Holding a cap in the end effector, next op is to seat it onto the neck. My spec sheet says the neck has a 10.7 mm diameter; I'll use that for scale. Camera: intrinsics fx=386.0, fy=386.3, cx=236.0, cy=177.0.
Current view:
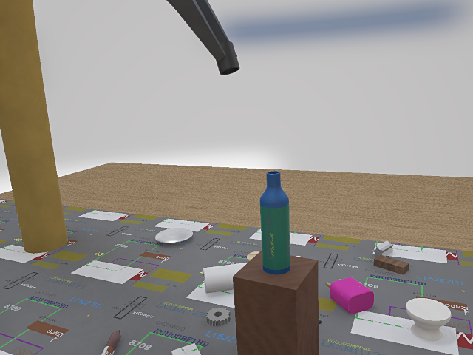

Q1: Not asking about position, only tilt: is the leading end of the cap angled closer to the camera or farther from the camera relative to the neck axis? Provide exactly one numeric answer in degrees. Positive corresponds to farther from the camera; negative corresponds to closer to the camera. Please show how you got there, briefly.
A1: If it were straight, the cap would be seen about 92° from end-on
It's seen about 106° from end-on
Its upper end leans 106 - 92 = 14° farther from the camera, so its leading end points closer to the camera
=> -14
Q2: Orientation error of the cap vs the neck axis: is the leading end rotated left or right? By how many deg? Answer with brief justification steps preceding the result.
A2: Leading end at (230, 71)
10 mm back along its center line: (226, 58)
If it were straight, that would be at (229, 57)
The difference has a component of 3.2 px left
At about 1.35 px/mm, that's 3.2 / 1.35 = 2.4 mm
Its upper end leans asin(2.4 / 10) = 14° that way, so its leading end points right
=> Right, 14°
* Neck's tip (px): (273, 172)
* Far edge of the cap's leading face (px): (231, 73)
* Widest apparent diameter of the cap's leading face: 21 px
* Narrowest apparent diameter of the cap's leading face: 6 px
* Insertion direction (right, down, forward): [0.06, 0.97, 0.23]
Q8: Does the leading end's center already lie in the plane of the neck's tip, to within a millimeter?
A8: No
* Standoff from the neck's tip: 76.1 mm
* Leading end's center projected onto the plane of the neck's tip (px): (235, 171)
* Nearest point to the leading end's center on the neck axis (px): (269, 68)
